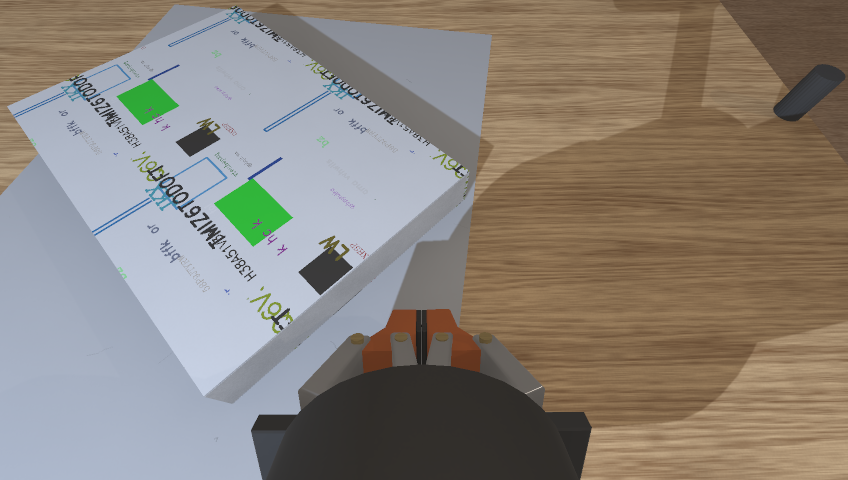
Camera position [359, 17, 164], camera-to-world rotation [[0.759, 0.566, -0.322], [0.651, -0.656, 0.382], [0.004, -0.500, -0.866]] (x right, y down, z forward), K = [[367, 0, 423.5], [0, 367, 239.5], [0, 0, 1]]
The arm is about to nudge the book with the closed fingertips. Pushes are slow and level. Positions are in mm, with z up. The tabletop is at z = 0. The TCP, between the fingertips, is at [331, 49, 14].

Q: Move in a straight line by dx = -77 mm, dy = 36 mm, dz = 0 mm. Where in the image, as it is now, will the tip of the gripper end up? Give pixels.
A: [354, 183]

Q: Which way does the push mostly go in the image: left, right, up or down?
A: up

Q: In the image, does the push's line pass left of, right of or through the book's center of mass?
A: Right of it

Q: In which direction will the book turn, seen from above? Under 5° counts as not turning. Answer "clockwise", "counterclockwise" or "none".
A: counterclockwise
